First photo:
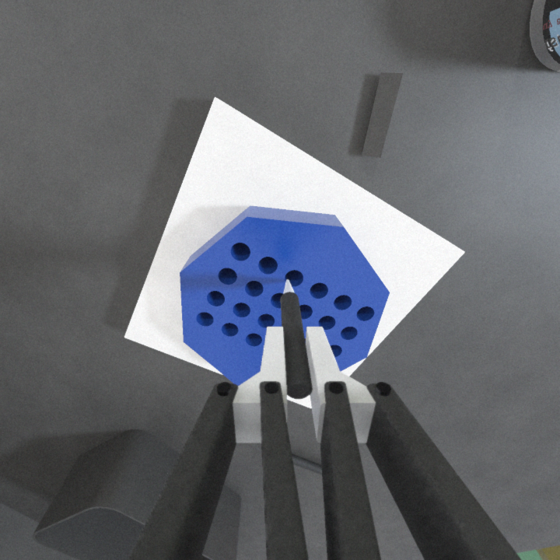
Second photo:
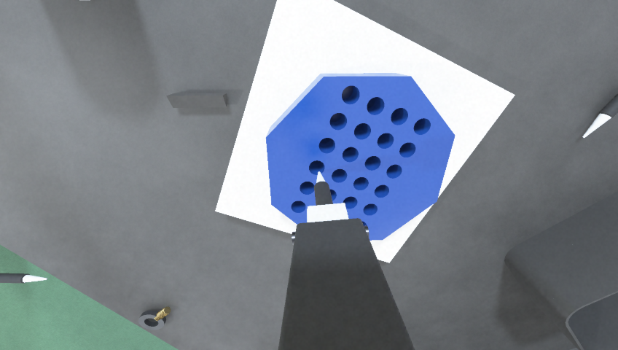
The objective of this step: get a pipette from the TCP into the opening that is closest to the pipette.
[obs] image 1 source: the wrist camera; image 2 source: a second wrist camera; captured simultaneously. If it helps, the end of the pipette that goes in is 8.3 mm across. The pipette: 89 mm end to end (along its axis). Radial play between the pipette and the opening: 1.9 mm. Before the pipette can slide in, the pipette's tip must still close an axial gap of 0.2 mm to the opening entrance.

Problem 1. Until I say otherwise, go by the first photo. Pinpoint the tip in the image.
(287, 280)
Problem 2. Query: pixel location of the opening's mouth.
(294, 278)
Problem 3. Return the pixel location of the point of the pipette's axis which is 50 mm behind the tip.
(292, 327)
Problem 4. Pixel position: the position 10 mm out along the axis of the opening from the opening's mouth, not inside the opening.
(295, 286)
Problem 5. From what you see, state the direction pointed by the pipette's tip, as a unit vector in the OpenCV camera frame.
[0.00, -0.48, 0.88]
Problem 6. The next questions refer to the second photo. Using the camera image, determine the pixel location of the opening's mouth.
(316, 167)
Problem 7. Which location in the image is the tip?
(319, 172)
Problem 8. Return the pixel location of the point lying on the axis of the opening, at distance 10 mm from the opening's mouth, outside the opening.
(317, 173)
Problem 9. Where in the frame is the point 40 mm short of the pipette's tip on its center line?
(323, 200)
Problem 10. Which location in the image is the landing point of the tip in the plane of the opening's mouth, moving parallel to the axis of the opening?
(319, 172)
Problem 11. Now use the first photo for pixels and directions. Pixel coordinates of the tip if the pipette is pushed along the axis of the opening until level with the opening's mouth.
(287, 280)
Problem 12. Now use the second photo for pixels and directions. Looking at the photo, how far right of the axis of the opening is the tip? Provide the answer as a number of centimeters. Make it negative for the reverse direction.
0.1
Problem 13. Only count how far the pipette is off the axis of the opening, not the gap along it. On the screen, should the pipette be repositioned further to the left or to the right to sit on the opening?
It should be repositioned further to the left.
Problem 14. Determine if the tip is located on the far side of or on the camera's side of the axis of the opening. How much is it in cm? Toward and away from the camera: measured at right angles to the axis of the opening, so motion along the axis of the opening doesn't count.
far side, 0.4 cm
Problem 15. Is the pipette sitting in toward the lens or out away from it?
out
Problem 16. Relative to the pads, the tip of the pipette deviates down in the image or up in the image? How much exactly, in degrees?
0.0 degrees
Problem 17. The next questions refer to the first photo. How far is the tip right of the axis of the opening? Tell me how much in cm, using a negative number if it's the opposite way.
-0.4
